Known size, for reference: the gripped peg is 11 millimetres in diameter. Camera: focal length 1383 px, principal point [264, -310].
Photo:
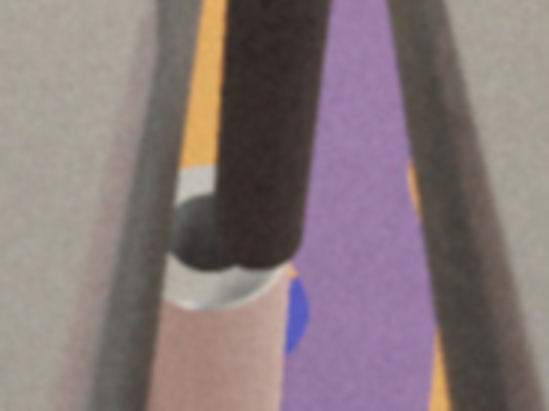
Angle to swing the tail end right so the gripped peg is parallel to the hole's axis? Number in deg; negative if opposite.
-1

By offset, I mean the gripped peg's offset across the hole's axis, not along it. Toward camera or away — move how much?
5.5 mm away from the camera.

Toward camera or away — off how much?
5.5 mm toward the camera.

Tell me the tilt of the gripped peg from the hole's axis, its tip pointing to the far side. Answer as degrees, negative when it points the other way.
0

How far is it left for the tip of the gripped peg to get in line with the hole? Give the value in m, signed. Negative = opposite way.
0.0056
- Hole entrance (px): [210, 232]
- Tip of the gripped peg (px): [257, 229]
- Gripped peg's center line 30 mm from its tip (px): [273, 57]
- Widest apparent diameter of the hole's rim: 91 px
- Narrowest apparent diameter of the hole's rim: 80 px
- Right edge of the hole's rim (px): [256, 233]
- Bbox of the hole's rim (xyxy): [165, 192, 255, 273]
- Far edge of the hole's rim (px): [212, 192]
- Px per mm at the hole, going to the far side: 7.1
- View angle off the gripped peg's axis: 35 degrees
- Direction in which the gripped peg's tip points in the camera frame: [-0.06, 0.83, 0.56]
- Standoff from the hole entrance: 0.0088 m
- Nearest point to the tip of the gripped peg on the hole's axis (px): [211, 187]
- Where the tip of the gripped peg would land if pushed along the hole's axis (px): [254, 273]
